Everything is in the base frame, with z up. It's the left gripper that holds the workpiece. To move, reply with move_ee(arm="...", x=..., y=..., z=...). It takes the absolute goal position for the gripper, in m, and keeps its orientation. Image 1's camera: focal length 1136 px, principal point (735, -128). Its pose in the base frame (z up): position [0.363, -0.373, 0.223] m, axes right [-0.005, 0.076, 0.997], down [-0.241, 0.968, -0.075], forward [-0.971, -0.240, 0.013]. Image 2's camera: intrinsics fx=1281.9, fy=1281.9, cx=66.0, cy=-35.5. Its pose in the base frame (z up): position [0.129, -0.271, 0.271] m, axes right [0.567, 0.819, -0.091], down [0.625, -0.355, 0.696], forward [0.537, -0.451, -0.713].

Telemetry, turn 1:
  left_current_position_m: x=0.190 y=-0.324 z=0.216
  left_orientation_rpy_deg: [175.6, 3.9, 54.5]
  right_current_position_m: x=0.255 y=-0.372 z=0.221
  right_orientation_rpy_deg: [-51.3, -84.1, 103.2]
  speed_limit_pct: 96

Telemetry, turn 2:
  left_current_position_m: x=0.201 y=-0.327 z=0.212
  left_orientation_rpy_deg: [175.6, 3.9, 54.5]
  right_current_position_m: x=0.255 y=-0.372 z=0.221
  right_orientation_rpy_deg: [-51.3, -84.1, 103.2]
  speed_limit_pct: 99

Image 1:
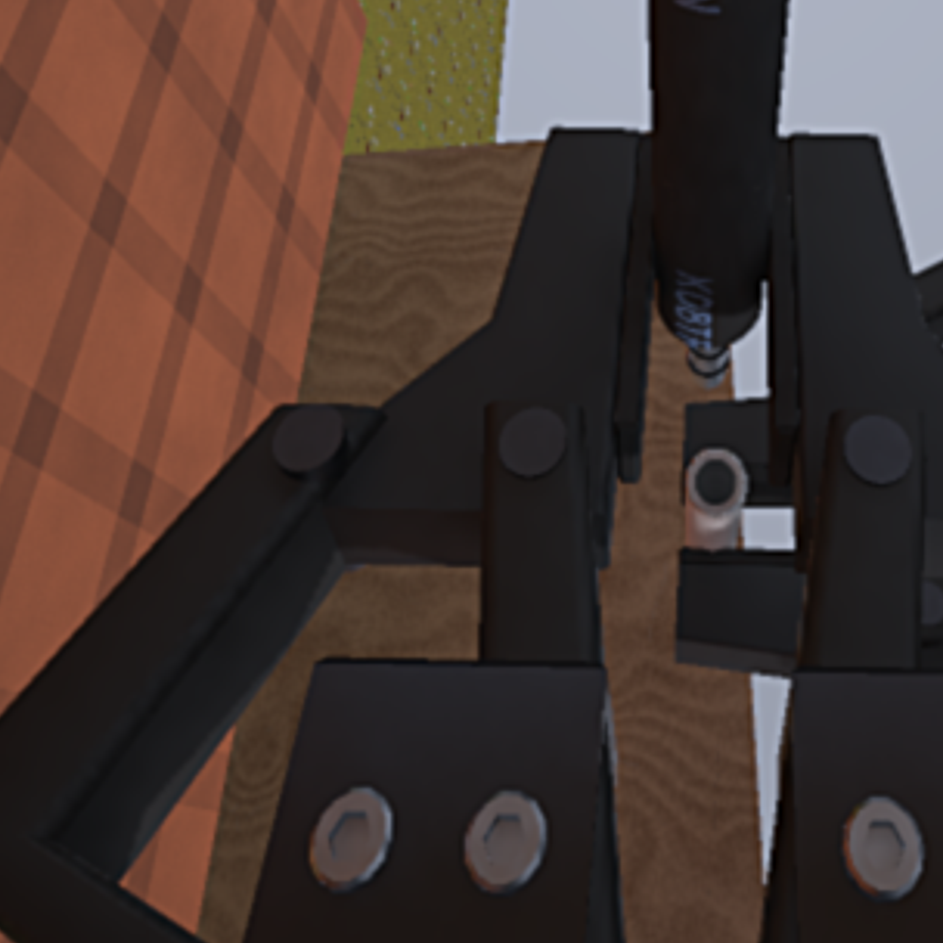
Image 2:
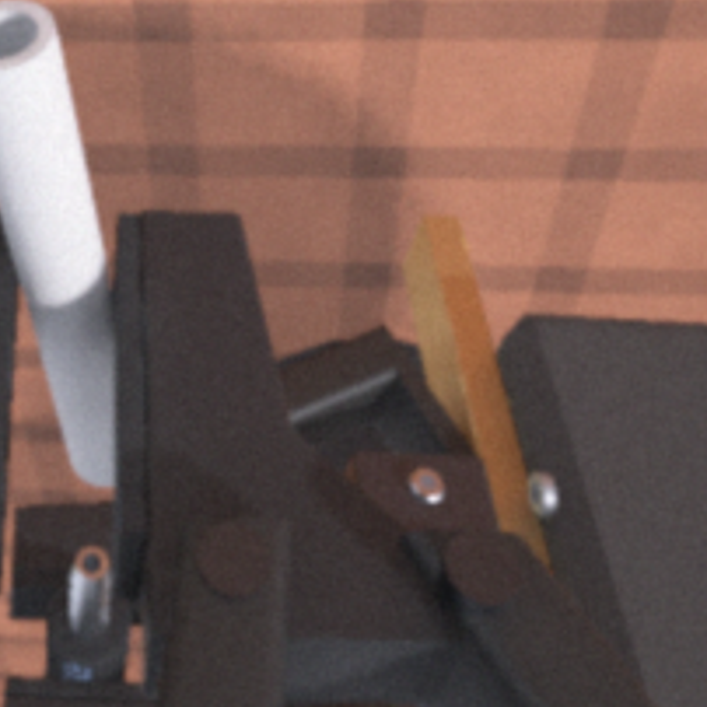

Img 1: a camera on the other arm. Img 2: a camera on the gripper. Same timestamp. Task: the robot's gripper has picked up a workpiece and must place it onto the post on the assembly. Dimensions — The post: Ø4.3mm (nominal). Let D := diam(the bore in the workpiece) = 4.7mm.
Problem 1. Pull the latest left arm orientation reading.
[175.6, 3.9, 54.5]
